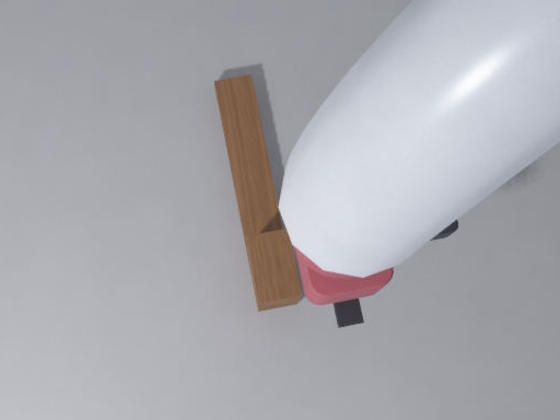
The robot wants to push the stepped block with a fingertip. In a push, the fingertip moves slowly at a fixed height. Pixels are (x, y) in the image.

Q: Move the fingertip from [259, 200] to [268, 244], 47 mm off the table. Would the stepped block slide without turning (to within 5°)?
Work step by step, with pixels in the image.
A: In the image, it goes mostly down.
The center of mass is at [264, 232]. Projected to the push's height, it's at [264, 227].
The push's line passes through the center of mass.
Pushing down, through the center of mass, slides it with almost no turn.
Answer: Yes
